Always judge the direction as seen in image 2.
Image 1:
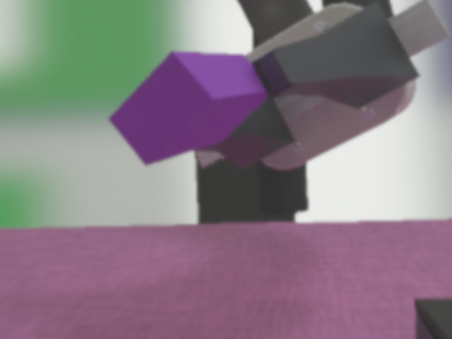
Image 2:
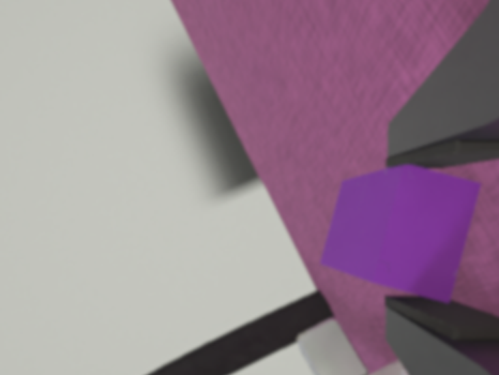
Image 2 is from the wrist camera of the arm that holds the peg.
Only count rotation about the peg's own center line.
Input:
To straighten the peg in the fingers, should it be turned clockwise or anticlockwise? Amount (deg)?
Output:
14° anticlockwise
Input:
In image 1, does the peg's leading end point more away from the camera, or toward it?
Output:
Toward
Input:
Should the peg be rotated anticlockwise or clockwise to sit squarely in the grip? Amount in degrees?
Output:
14° anticlockwise
